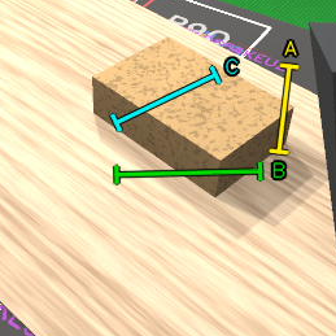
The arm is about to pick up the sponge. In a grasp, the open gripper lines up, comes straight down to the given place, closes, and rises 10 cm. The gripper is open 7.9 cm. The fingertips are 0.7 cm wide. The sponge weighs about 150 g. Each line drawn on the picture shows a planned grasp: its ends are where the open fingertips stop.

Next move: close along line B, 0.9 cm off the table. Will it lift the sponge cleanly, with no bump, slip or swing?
No
